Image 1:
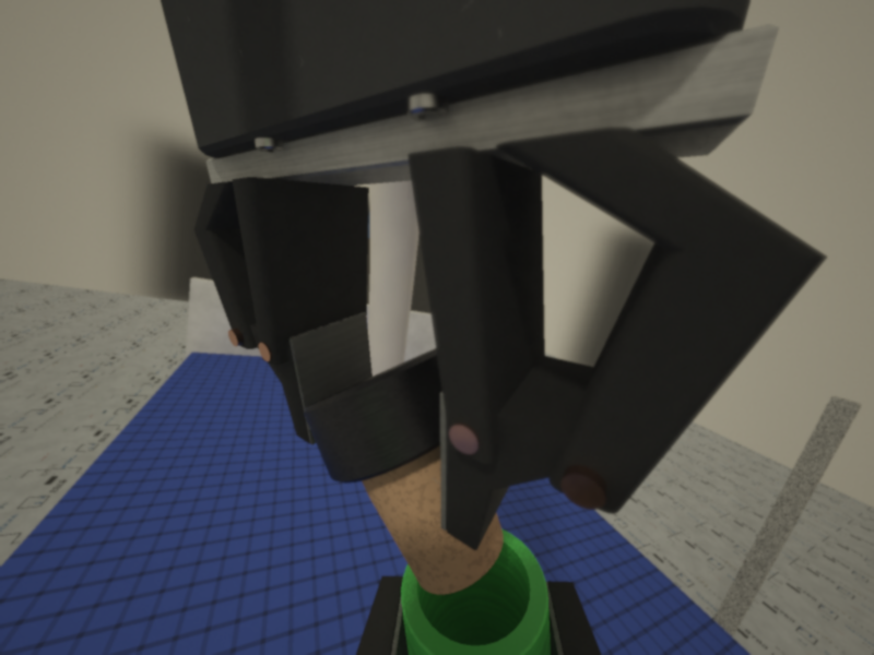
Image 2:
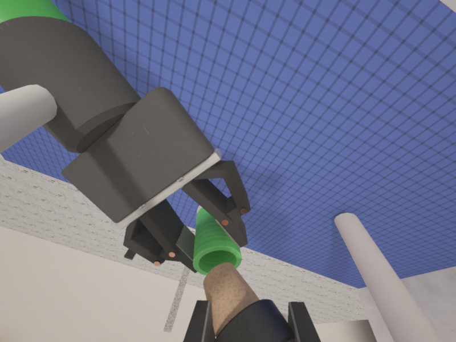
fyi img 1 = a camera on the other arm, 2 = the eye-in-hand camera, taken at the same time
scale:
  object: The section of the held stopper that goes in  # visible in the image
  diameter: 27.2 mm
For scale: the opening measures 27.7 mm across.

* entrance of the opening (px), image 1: (472, 578)
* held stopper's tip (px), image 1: (459, 550)
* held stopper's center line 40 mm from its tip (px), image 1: (391, 393)
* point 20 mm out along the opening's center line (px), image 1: (465, 507)
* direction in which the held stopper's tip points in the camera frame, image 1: [0.41, 0.91, -0.05]
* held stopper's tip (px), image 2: (219, 275)
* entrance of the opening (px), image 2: (217, 262)
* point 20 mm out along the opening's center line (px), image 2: (220, 294)
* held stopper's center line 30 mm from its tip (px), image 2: (245, 330)
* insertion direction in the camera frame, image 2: [-0.12, -0.47, 0.87]
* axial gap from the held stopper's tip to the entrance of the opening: 11.0 mm
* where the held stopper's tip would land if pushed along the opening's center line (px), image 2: (217, 259)
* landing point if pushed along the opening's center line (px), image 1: (463, 589)
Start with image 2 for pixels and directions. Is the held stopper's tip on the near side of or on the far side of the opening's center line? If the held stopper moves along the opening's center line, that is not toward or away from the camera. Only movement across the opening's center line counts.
near side
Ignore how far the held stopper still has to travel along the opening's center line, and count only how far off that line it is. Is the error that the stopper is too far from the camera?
No
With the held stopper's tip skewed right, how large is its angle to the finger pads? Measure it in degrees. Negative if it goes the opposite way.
-32.6
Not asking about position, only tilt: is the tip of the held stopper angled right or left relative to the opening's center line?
left
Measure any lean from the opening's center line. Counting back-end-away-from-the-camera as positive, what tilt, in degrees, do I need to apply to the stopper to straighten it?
4.1 degrees
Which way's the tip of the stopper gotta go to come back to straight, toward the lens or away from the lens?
Toward
